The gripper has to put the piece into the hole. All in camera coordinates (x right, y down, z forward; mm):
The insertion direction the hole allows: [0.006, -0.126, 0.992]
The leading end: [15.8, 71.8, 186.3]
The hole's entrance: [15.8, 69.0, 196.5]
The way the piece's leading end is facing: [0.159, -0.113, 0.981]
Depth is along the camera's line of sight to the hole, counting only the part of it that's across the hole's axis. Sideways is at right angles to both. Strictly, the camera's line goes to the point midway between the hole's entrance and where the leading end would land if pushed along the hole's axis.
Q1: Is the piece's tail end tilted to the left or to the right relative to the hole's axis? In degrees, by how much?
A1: Left, 9°
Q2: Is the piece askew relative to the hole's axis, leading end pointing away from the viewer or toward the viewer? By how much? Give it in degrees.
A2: Away, 2°
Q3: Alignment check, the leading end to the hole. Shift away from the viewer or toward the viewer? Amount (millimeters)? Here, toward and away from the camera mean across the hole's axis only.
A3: Toward, 1 mm
